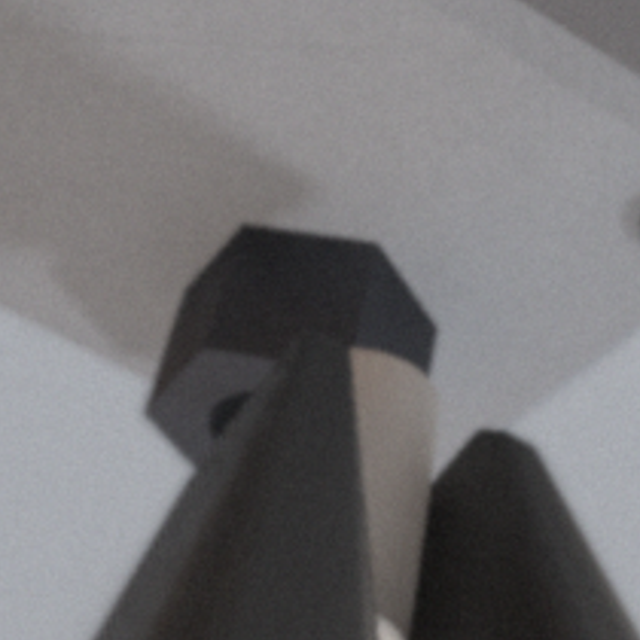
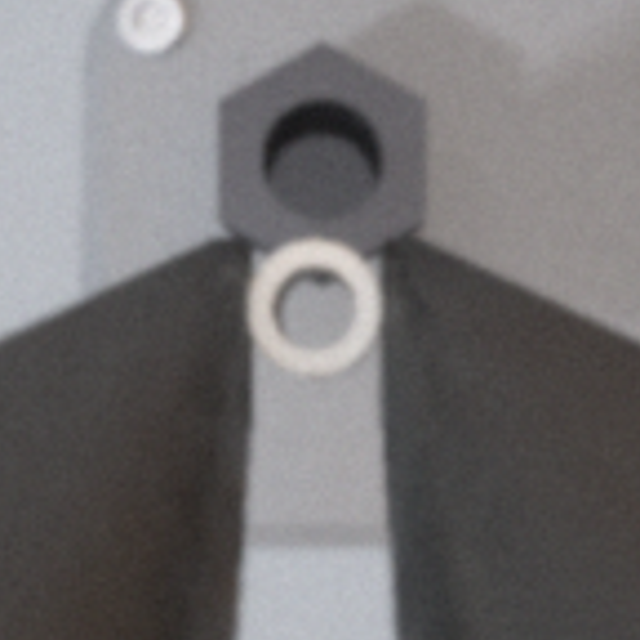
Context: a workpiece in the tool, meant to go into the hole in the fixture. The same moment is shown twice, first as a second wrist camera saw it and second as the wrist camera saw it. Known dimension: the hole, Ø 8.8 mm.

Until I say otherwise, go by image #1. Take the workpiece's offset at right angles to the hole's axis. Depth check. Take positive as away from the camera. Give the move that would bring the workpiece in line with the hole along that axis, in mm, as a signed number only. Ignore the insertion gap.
+10.3
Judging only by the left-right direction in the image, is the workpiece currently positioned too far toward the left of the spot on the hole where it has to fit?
No
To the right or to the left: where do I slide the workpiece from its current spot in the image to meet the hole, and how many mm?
To the left, 4.4 mm
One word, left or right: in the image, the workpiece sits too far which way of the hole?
right
